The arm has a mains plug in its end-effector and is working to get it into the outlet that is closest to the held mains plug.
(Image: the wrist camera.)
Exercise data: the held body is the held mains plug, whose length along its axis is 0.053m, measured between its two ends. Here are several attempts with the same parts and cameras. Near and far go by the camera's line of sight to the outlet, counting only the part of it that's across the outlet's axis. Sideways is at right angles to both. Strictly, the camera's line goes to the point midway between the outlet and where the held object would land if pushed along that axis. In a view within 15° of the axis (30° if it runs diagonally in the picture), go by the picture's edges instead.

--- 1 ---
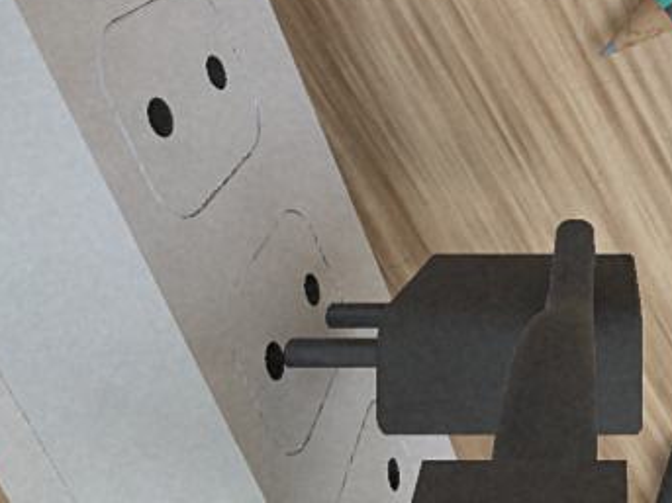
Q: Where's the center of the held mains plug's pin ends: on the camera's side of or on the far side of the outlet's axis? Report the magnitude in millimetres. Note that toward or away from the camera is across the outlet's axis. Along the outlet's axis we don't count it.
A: 0.3 mm to the camera's side
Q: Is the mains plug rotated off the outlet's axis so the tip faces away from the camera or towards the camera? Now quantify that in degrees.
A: 6° towards
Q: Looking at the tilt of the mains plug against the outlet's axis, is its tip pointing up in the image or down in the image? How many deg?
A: 14° up
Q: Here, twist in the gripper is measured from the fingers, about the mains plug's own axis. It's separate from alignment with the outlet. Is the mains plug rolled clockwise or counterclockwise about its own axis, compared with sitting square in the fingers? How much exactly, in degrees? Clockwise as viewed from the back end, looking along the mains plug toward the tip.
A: 19° clockwise
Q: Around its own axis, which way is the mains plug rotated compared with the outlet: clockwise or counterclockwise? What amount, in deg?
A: 19° clockwise
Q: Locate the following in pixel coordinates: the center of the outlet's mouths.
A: (294, 322)

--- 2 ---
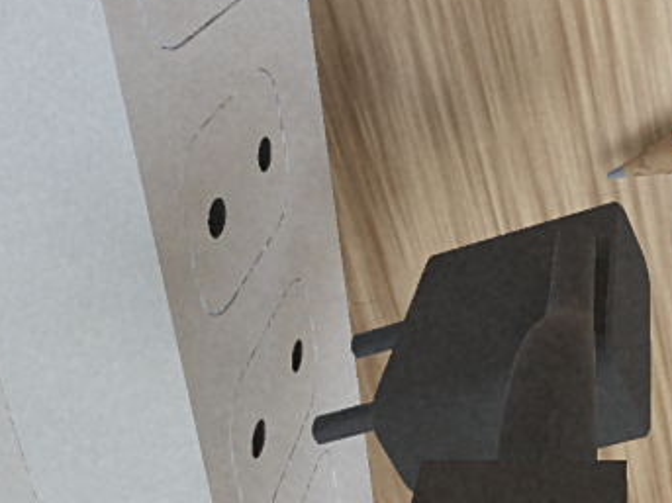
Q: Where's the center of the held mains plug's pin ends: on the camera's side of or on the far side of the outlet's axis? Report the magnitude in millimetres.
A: 3.3 mm to the camera's side
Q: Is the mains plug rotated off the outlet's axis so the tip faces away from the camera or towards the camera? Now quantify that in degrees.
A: 16° away
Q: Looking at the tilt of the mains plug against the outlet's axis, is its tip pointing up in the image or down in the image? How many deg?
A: 12° down
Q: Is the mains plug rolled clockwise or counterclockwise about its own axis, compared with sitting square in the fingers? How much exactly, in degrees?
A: 4° counterclockwise
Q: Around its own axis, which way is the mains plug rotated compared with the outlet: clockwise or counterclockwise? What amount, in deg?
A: 0°
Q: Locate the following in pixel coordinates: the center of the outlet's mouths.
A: (279, 394)

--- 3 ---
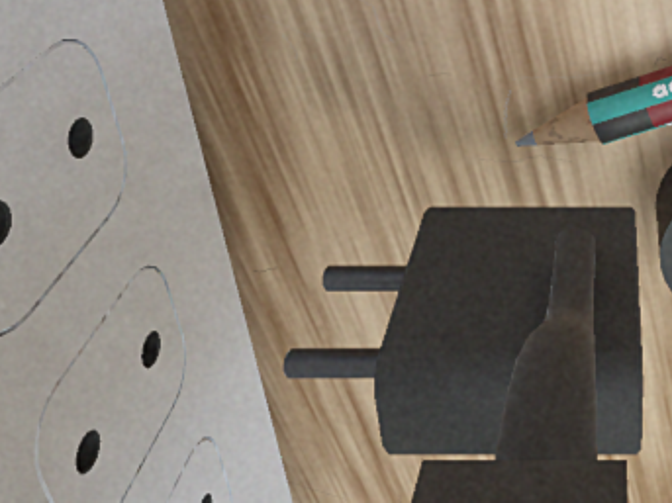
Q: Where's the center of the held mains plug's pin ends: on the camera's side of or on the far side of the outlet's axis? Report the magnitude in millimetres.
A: 1.3 mm to the far side
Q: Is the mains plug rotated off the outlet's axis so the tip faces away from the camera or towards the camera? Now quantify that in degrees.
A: 0°
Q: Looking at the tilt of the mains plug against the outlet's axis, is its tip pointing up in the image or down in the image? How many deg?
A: 0°
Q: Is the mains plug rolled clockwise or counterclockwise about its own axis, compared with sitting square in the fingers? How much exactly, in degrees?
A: 8° counterclockwise
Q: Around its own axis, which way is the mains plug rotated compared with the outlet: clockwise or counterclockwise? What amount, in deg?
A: 2° clockwise
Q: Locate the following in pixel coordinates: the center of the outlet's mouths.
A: (121, 397)

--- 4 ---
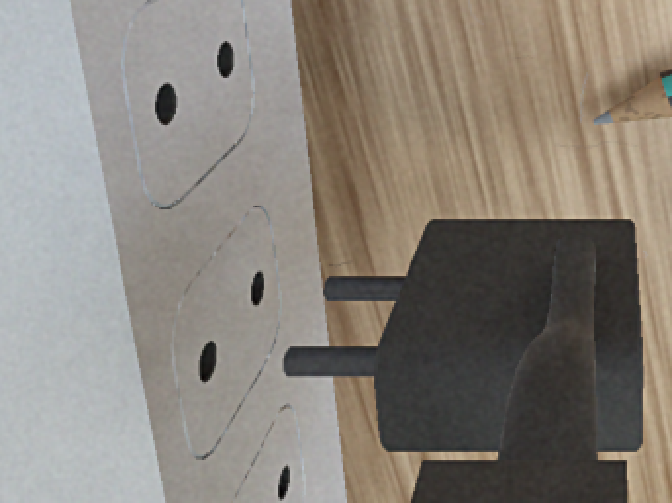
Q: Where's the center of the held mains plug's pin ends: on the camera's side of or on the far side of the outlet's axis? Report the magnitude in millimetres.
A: 0.0 mm
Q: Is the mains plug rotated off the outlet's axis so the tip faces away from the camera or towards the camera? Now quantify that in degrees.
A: 0°
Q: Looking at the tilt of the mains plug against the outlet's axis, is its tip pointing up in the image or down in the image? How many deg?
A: 0°
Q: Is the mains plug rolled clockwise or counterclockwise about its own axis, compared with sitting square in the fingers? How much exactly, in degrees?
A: 0°
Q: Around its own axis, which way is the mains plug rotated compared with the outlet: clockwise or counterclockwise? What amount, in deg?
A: 0°
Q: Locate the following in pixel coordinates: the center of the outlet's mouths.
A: (234, 322)

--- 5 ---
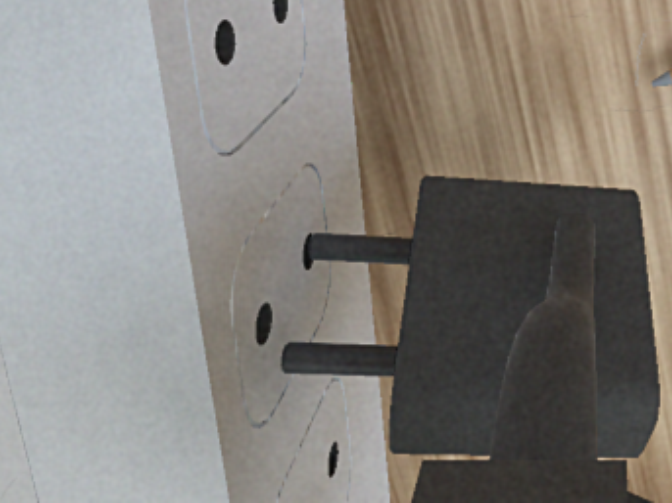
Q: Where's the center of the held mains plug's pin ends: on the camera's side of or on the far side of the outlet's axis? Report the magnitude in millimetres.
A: 1.4 mm to the far side
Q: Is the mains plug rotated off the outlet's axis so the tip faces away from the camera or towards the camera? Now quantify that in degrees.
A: 10° towards
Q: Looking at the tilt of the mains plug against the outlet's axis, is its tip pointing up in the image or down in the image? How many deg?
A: 3° up
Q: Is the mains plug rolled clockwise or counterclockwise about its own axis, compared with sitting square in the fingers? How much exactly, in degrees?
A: 25° counterclockwise
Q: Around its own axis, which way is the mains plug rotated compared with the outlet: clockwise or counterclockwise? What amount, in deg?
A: 24° counterclockwise
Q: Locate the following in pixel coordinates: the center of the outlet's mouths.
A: (288, 285)

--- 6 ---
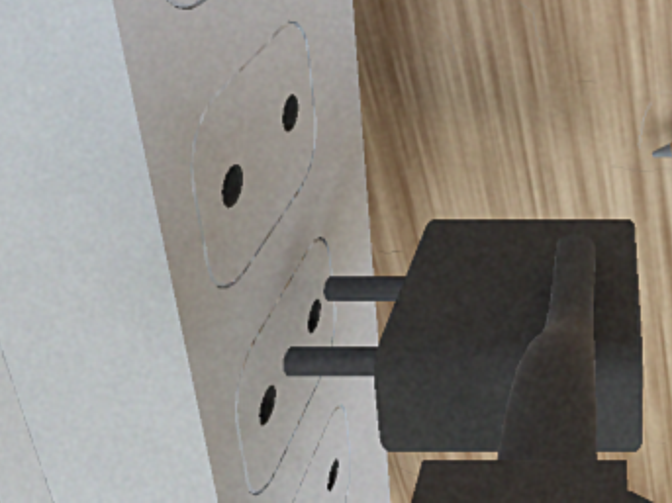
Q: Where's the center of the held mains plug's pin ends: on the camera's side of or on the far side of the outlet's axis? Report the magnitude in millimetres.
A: 5.8 mm to the camera's side
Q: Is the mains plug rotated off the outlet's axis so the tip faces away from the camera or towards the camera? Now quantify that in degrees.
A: 0°
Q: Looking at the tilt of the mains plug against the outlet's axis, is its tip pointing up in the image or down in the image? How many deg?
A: 5° down
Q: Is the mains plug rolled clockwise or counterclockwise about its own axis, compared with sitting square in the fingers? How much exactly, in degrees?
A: 0°
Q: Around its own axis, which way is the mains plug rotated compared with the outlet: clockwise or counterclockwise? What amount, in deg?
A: 9° clockwise
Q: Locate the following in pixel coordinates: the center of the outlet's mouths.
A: (292, 357)

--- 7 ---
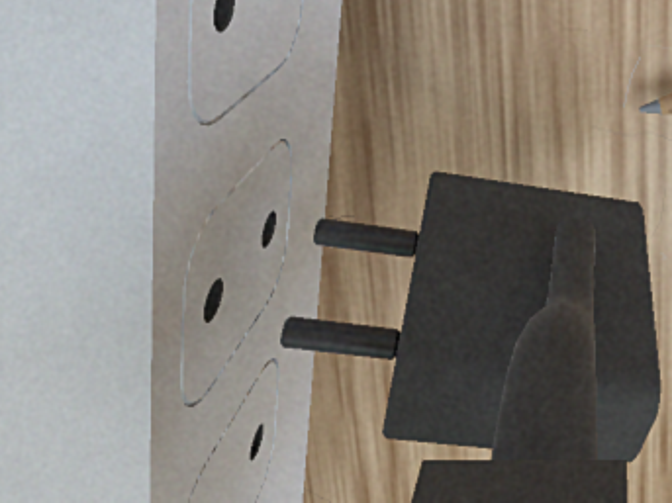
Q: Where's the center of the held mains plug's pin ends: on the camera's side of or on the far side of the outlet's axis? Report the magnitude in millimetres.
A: 5.1 mm to the far side
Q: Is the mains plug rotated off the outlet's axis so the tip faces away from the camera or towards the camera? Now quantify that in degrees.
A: 8° towards
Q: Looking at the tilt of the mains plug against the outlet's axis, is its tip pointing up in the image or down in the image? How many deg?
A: 1° down
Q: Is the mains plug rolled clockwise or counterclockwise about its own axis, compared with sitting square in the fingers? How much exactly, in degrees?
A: 18° counterclockwise
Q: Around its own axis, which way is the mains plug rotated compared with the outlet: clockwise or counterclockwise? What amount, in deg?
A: 17° counterclockwise
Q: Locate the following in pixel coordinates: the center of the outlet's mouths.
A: (243, 262)

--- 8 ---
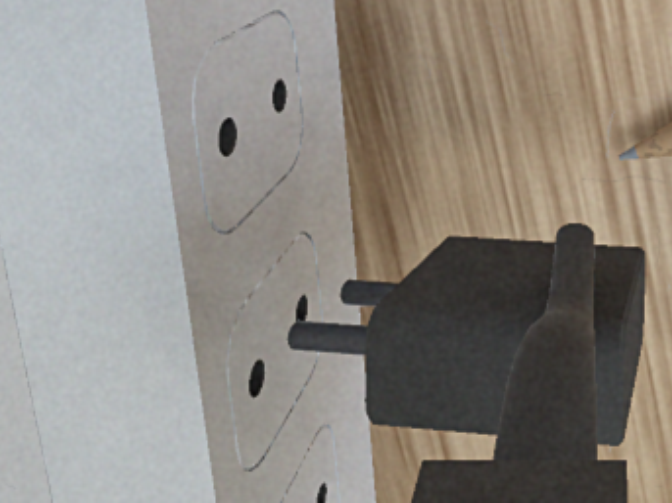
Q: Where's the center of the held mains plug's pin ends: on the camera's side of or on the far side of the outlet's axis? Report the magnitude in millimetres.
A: 5.3 mm to the camera's side
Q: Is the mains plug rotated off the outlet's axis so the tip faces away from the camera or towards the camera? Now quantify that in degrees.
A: 4° away
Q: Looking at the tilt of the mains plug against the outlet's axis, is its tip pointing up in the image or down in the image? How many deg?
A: 3° up
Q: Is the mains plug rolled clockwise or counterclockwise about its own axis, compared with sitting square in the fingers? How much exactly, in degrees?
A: 14° clockwise
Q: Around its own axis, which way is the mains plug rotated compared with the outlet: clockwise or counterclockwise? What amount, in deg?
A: 11° clockwise
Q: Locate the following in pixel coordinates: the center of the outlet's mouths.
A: (280, 342)
